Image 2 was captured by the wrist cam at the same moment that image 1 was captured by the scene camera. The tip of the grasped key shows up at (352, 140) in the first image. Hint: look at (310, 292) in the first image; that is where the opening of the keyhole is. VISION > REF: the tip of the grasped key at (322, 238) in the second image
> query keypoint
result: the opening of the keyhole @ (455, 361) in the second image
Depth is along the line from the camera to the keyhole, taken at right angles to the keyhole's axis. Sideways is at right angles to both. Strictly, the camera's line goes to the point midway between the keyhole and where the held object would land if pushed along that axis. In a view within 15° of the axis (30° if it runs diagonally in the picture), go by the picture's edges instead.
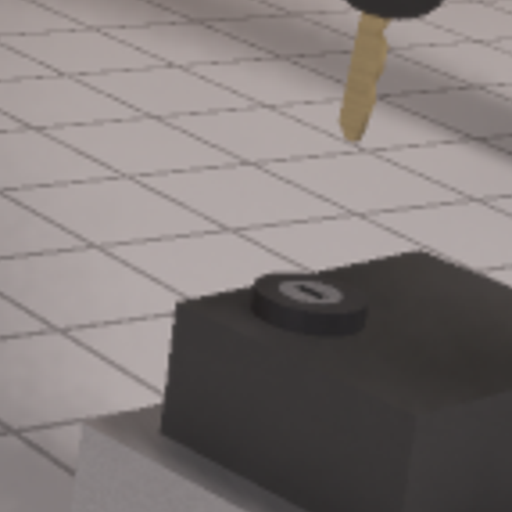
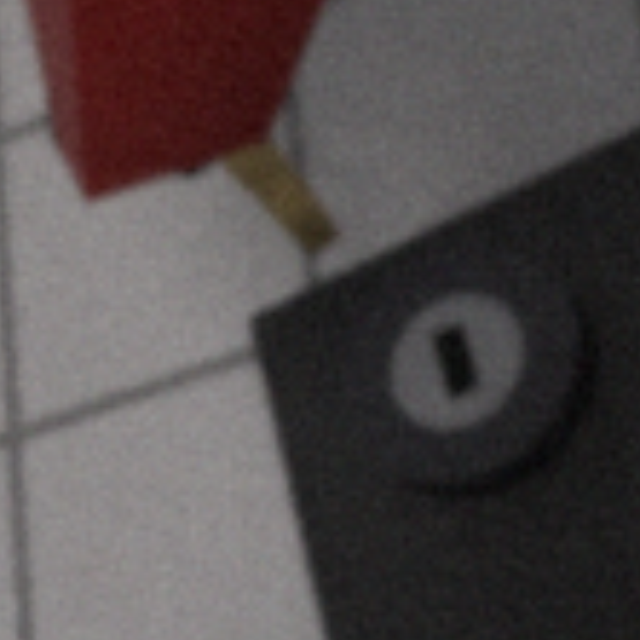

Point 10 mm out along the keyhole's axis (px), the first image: (317, 244)
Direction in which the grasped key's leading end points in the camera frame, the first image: [-0.17, 0.98, 0.13]
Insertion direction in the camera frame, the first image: [-0.08, 0.98, 0.19]
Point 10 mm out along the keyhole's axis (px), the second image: (406, 322)
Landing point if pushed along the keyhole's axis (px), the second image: (493, 378)
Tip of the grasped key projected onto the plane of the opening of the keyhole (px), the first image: (332, 295)

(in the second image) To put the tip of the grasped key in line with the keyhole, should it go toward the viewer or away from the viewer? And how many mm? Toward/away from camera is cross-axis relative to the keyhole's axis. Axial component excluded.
Away, 4.1 mm

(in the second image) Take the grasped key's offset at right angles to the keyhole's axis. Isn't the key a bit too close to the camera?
Yes

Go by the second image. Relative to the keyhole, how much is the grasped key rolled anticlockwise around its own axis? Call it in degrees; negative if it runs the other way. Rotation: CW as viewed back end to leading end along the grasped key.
12

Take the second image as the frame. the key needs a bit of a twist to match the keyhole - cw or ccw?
cw

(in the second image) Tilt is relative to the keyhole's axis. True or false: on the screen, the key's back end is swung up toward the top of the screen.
True

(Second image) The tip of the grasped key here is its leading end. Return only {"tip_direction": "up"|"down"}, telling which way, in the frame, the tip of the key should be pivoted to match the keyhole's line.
{"tip_direction": "up"}

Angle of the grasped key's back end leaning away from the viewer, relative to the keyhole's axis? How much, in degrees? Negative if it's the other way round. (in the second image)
-3
